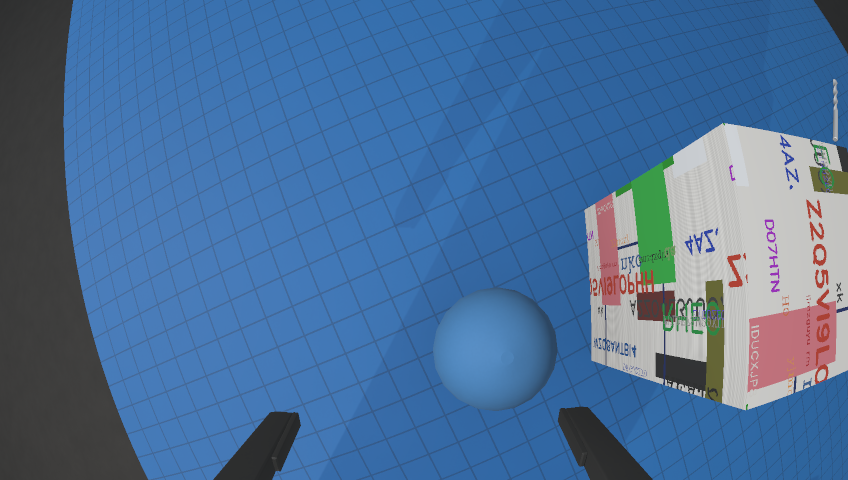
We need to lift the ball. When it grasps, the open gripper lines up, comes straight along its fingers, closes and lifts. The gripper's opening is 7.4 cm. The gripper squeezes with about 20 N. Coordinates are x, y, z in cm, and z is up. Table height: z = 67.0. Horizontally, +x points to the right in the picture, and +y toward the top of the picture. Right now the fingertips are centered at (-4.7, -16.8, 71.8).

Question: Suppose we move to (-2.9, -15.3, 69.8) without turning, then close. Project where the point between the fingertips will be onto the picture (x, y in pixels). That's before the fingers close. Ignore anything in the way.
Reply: (484, 360)

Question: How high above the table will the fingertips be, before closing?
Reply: 2.8 cm

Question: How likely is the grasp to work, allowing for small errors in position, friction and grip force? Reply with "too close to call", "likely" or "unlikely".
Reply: too close to call

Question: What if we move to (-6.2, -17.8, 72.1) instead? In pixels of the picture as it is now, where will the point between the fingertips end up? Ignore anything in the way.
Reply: (377, 459)

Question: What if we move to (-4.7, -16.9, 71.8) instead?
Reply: (429, 425)
